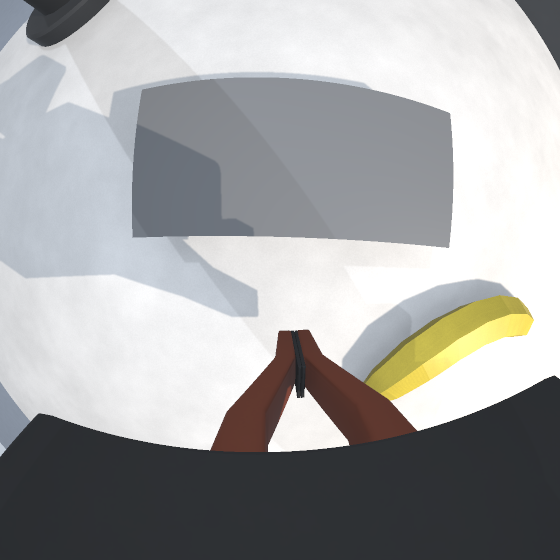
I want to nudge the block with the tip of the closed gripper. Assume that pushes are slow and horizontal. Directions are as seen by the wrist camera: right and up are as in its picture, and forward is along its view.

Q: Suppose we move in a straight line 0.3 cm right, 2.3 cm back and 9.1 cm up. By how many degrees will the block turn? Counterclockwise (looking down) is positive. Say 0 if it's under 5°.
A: 0

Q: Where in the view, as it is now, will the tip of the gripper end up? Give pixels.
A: (303, 126)

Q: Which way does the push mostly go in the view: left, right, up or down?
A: up

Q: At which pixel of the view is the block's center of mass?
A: (300, 161)
